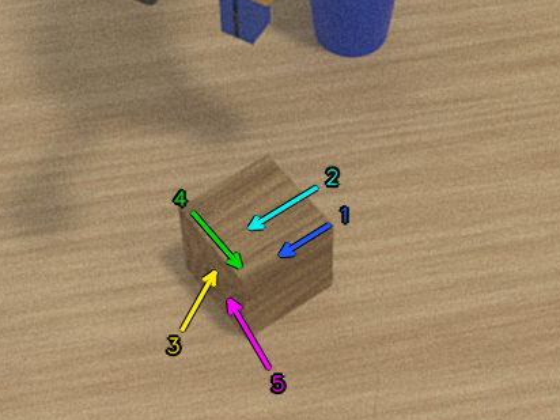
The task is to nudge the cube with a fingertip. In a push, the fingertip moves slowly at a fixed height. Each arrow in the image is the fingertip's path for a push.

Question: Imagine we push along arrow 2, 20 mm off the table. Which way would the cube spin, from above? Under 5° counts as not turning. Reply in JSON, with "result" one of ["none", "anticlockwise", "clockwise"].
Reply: {"result": "anticlockwise"}
